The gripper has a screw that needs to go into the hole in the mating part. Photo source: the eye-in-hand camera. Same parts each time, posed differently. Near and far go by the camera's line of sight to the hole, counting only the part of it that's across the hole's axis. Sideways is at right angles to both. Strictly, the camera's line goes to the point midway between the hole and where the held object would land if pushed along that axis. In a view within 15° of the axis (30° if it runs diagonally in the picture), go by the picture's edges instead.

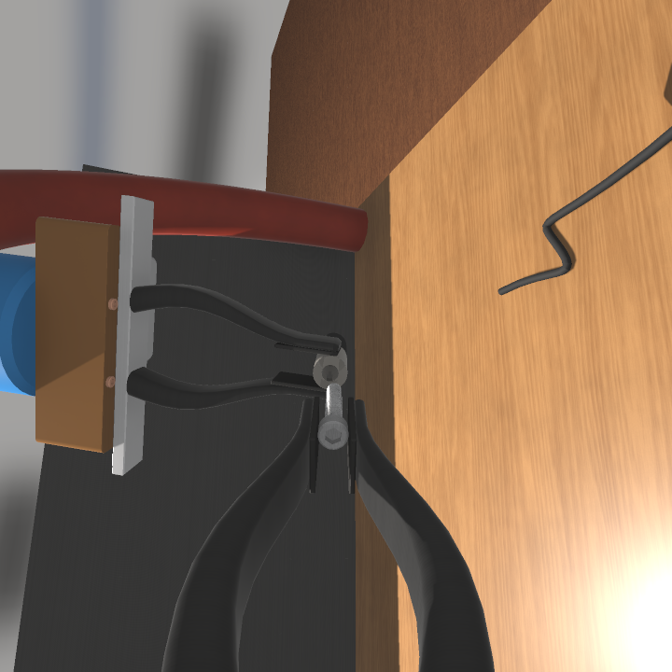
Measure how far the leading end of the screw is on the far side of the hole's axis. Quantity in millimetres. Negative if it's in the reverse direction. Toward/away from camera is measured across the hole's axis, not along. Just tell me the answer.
+3.8

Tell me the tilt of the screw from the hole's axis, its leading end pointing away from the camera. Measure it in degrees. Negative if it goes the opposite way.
-2

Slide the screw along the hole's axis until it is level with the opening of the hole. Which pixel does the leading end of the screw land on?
(334, 382)

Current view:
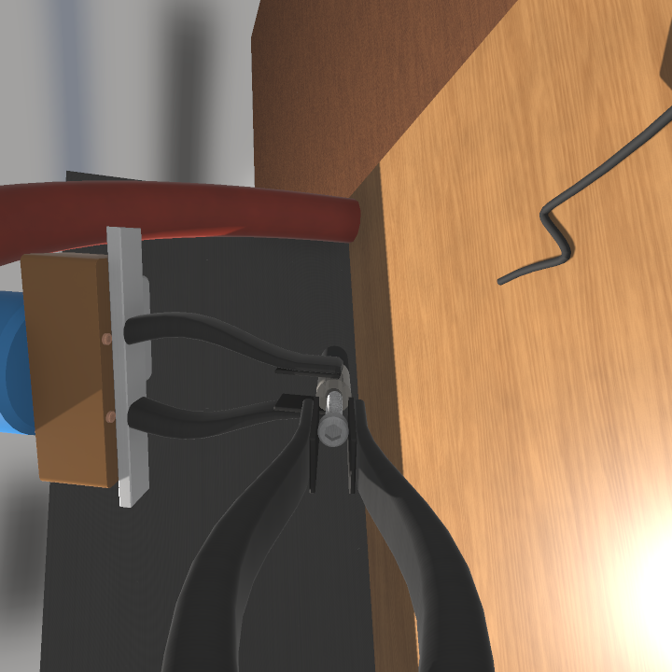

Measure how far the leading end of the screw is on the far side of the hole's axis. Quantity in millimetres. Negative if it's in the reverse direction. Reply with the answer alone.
-1.2

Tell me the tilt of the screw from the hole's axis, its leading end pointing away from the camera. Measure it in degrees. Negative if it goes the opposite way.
+6

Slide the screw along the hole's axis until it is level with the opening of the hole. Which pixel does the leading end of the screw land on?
(334, 393)

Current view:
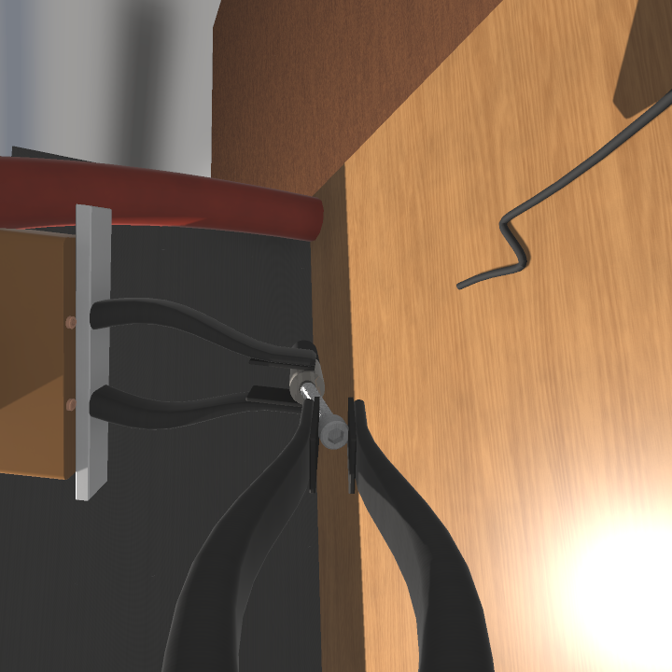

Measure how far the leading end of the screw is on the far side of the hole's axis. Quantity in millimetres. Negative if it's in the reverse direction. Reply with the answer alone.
-2.3

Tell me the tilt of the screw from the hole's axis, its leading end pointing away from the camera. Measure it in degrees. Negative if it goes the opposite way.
-1

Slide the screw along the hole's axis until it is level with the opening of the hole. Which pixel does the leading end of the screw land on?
(307, 383)

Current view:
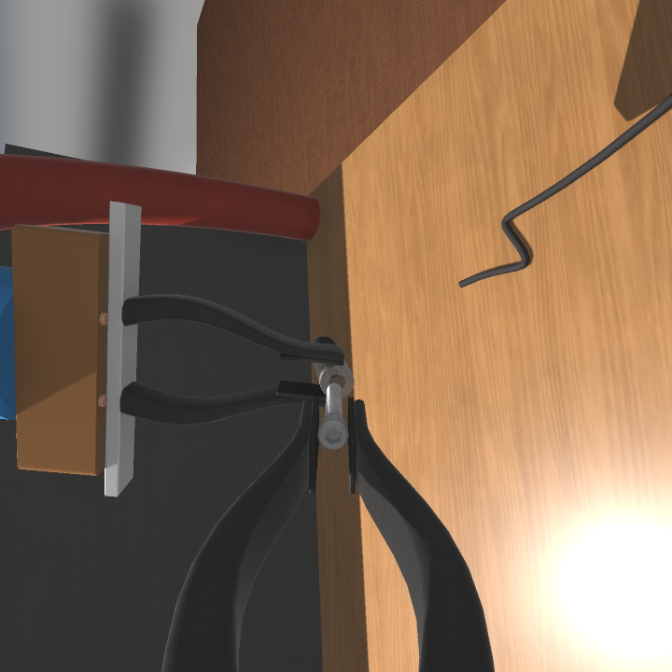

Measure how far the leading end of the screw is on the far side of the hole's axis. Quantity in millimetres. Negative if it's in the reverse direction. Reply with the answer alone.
-1.5

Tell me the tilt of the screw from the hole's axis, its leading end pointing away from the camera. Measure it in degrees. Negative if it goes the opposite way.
+3

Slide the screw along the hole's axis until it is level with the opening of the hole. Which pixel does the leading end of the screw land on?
(330, 381)

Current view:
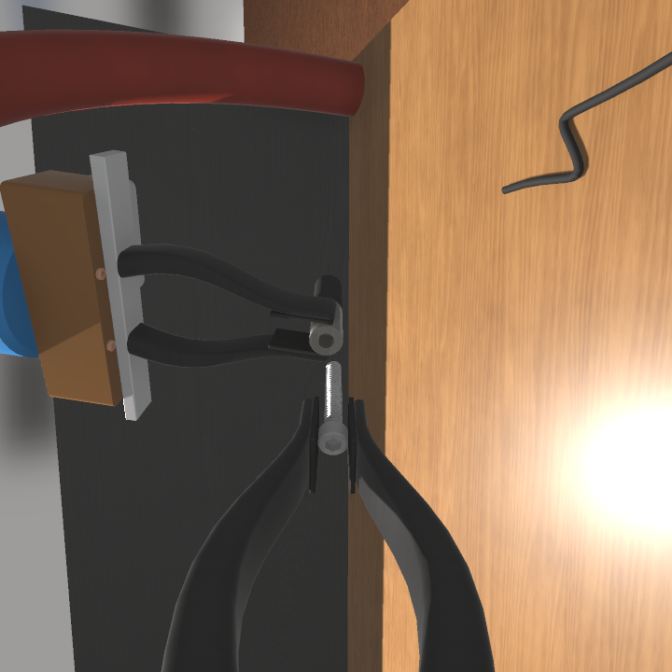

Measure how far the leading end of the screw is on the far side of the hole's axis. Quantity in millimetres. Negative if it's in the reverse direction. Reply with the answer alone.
+0.2

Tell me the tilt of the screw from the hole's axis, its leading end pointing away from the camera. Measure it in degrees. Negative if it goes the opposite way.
0

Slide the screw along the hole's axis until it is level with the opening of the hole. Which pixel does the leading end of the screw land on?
(333, 341)
